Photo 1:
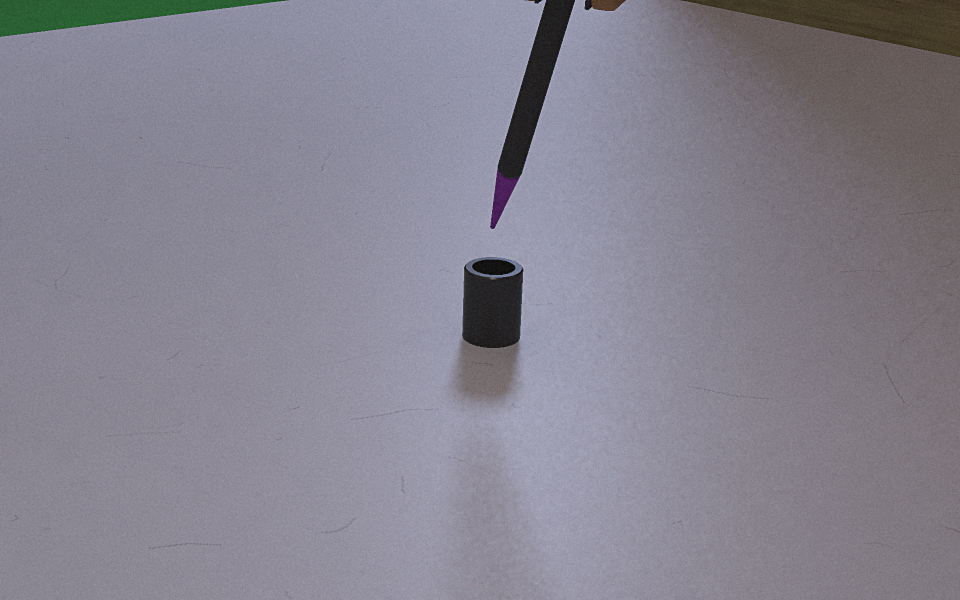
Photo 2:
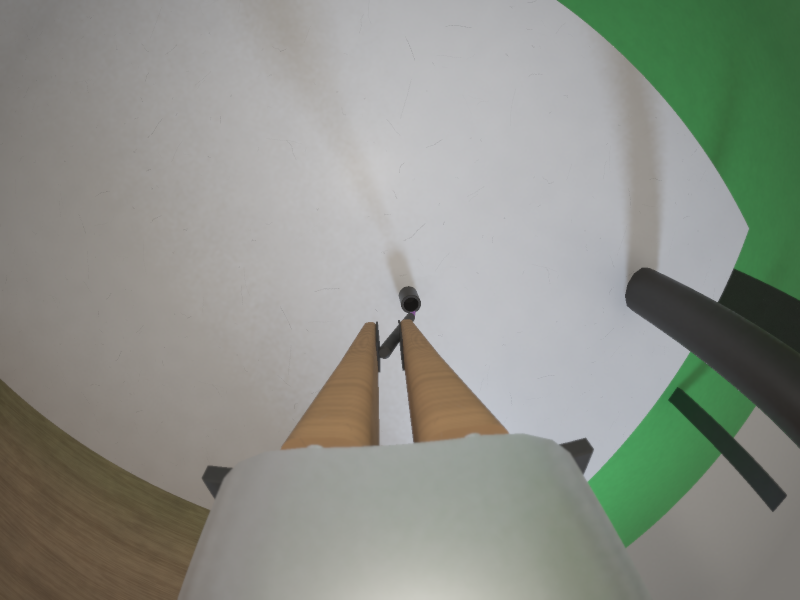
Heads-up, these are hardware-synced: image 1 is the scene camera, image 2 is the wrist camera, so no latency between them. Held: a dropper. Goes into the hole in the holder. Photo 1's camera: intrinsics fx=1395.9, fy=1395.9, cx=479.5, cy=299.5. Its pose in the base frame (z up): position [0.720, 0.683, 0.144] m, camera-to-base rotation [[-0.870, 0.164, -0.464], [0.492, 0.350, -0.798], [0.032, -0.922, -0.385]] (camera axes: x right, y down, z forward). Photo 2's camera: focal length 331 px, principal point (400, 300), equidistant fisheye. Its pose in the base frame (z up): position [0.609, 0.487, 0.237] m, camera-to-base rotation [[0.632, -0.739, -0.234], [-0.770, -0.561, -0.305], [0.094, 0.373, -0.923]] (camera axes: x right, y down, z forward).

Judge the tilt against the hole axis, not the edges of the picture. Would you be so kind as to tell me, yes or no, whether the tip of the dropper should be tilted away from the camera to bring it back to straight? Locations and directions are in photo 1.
No

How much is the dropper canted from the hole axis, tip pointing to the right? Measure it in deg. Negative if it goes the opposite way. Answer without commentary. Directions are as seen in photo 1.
-12

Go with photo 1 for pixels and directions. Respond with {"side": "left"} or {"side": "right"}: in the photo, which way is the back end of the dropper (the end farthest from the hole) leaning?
{"side": "right"}

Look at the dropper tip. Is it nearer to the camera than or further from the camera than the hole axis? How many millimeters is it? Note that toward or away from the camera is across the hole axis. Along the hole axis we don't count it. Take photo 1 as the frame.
2 mm further

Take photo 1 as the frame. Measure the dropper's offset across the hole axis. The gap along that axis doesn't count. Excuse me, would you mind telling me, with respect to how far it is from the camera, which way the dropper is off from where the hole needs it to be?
Too far from the camera
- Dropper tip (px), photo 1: (492, 227)
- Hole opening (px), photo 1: (493, 267)
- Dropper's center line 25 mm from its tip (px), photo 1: (517, 144)
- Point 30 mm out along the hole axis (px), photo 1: (498, 150)
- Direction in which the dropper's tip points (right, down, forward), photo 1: [-0.23, 0.75, 0.62]
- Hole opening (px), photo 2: (411, 304)
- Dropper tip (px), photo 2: (414, 311)
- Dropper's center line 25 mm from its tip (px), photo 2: (408, 320)
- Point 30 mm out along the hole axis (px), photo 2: (417, 322)
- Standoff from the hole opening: 10 mm
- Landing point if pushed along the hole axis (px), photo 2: (412, 306)
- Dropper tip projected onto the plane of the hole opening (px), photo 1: (490, 264)
